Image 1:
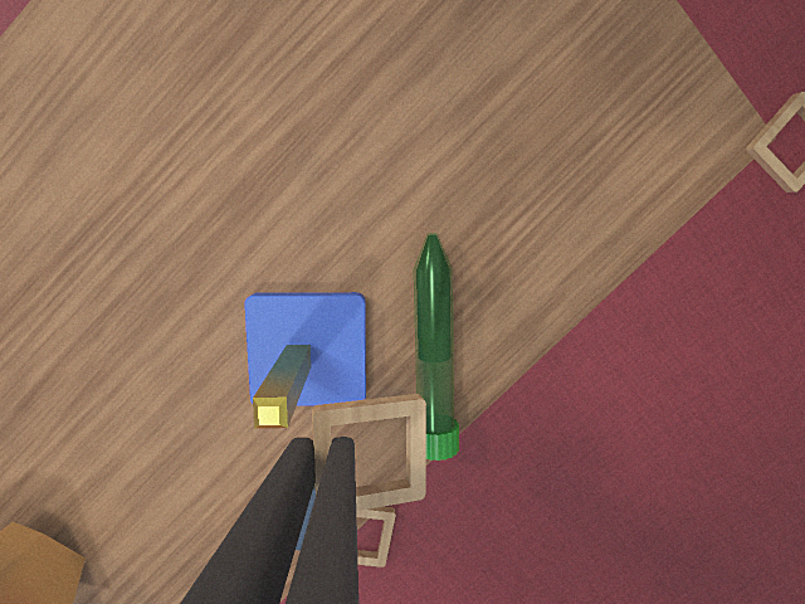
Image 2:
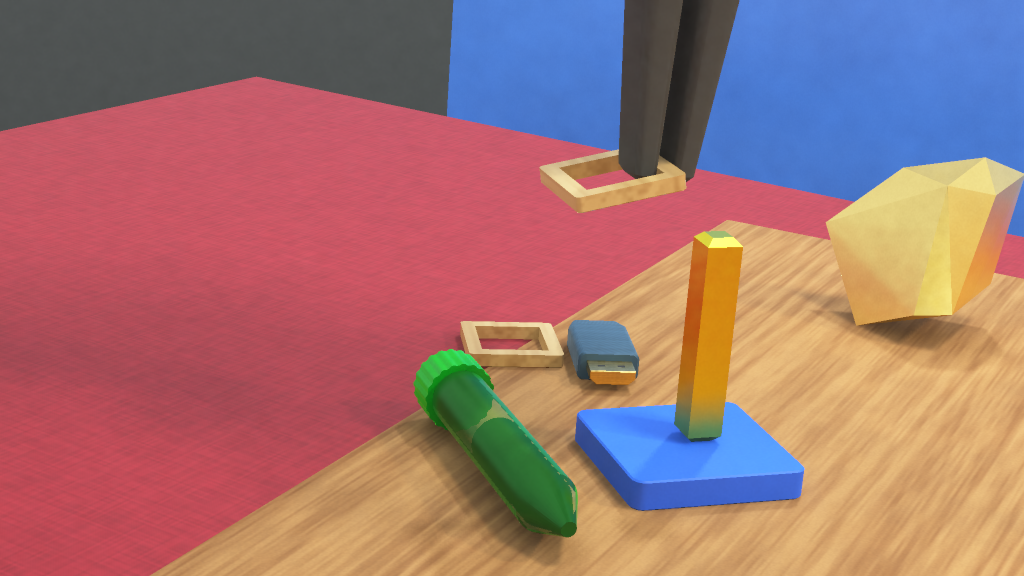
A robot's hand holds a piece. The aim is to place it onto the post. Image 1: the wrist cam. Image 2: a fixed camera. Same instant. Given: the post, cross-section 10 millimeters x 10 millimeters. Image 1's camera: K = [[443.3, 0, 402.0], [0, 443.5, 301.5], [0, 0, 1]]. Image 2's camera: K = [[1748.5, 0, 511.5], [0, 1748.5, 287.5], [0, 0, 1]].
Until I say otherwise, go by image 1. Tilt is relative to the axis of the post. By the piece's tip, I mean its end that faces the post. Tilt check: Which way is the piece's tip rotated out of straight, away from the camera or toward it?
The tip is rotated 3.1° away from the camera.
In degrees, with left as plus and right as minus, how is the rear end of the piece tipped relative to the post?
-10.7°
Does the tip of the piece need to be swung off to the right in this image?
Yes.
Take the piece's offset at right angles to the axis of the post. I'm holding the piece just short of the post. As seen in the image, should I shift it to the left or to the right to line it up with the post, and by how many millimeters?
To the left, 29.9 mm
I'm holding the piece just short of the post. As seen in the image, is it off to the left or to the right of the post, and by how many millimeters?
To the right, 29.9 mm
